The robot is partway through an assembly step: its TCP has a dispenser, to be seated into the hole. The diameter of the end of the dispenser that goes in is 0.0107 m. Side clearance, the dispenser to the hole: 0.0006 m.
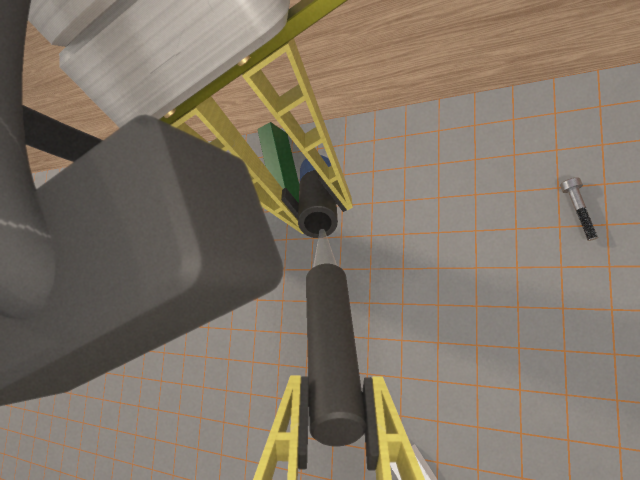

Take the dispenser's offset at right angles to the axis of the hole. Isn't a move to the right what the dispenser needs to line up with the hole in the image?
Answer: No

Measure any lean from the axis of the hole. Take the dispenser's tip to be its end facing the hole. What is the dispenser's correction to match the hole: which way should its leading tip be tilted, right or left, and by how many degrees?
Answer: Right, 2 degrees

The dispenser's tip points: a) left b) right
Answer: a

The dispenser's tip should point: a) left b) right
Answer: b

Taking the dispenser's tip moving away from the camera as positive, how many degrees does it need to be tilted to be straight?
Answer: -3°

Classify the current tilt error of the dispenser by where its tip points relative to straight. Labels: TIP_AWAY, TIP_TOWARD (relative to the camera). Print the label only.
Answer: TIP_AWAY

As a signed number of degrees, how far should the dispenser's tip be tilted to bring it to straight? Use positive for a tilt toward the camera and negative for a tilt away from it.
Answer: +3°

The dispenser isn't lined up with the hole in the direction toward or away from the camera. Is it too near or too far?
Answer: Too near
